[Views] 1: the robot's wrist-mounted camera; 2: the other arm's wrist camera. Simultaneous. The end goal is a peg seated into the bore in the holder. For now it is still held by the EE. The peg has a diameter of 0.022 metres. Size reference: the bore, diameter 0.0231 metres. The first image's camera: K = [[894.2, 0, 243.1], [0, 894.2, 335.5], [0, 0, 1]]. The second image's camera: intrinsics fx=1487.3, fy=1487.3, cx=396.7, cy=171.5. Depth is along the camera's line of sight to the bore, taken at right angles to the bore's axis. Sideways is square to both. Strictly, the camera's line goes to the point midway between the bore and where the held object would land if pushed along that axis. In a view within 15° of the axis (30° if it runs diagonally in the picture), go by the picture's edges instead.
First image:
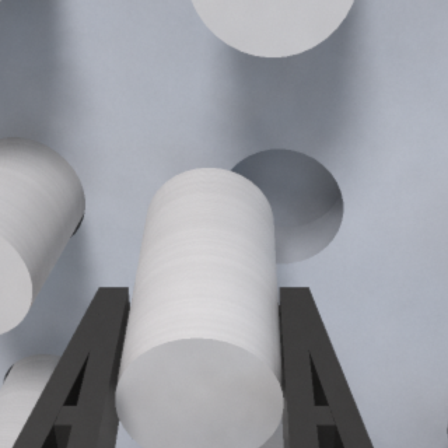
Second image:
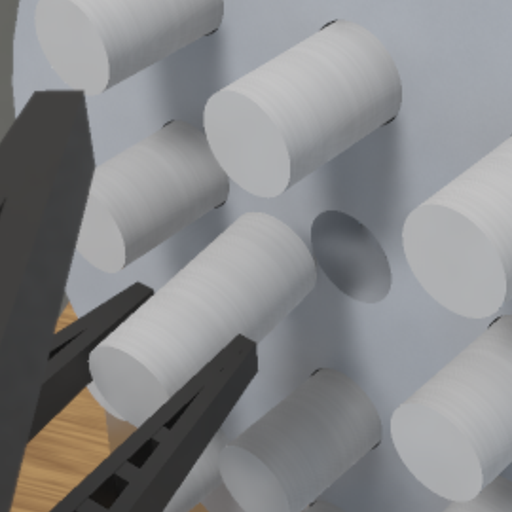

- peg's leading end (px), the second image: (274, 254)
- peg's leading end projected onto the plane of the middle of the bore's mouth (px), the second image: (311, 228)
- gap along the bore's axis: 11.8 mm
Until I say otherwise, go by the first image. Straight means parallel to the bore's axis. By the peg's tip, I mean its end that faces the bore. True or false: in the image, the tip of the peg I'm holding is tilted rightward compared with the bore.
False
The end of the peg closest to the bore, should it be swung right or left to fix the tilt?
It should be swung right.
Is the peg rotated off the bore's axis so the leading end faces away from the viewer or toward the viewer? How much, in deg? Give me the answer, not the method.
2° toward
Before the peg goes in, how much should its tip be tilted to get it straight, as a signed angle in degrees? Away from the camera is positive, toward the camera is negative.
+2°
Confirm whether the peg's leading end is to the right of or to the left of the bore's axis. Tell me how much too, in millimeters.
11.4 mm left
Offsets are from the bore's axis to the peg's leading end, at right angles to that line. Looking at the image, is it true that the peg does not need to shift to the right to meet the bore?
No
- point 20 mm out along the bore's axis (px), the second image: (287, 304)
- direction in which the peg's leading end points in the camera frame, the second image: [0.55, -0.54, 0.64]
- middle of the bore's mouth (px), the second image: (350, 257)
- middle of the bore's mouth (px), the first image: (280, 208)
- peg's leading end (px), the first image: (210, 226)
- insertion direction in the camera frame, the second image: [0.63, -0.46, 0.63]
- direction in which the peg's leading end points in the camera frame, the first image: [0.00, -0.60, 0.80]
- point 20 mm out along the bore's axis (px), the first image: (271, 262)
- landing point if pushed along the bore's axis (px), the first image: (219, 196)
